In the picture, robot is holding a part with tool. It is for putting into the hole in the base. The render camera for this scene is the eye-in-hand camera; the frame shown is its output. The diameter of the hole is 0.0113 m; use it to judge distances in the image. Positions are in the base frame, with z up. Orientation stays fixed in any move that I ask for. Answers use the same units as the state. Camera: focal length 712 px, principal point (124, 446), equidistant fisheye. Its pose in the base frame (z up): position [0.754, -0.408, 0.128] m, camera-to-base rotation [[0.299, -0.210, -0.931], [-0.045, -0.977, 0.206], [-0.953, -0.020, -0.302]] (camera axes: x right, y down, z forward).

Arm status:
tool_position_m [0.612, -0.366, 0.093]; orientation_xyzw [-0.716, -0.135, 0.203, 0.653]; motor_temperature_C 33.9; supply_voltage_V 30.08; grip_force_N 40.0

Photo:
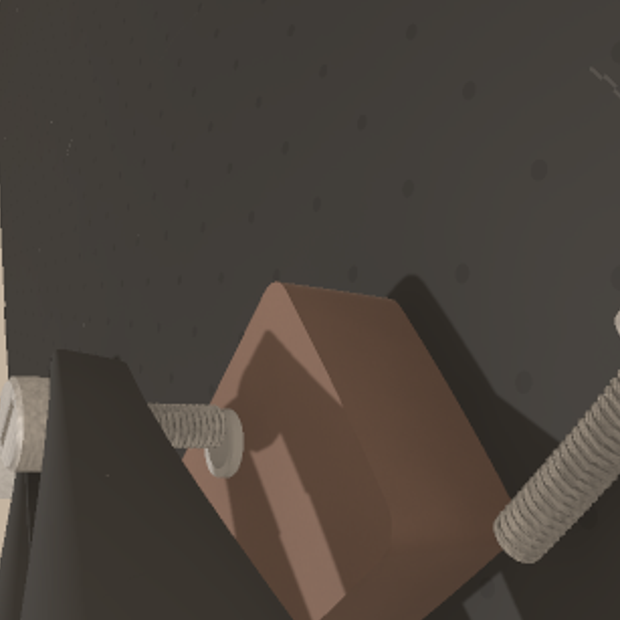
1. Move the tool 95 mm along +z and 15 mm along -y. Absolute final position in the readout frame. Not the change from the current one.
[0.612, -0.381, 0.188]
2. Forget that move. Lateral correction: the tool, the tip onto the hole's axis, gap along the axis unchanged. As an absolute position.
[0.612, -0.370, 0.093]
